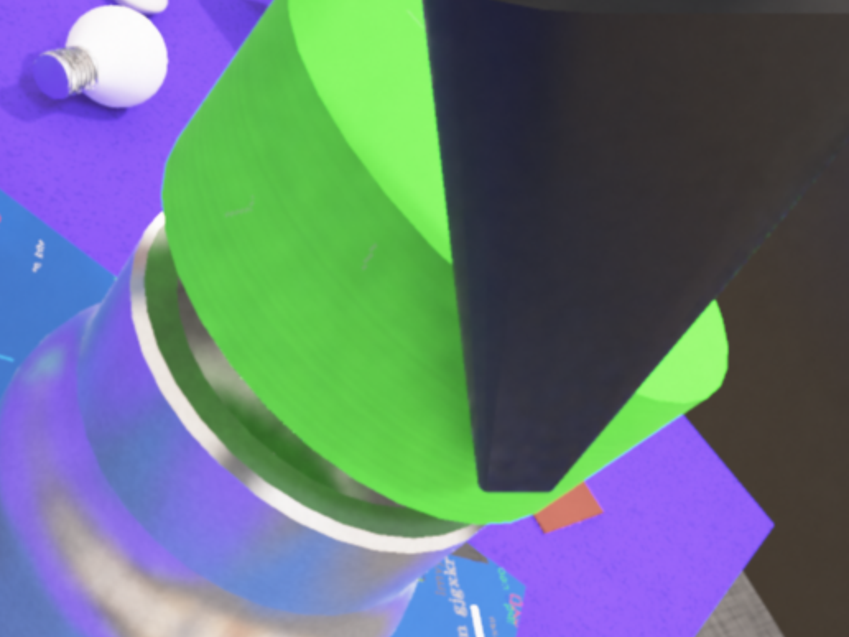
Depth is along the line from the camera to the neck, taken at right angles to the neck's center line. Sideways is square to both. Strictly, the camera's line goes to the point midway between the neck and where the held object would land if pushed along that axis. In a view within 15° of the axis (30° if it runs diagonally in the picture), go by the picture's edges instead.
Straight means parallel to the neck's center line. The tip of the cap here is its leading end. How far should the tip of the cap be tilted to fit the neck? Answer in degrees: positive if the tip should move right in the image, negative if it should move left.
+3°

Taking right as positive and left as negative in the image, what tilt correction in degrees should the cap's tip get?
3°

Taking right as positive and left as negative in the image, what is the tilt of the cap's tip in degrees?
-3°
